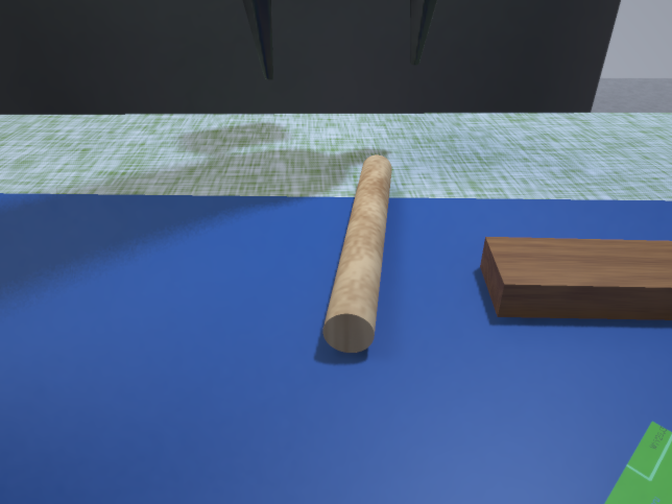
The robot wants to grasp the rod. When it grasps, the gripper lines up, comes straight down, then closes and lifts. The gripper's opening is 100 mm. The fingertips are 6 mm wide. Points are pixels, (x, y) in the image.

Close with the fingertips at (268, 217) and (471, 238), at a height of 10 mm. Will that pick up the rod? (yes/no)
yes
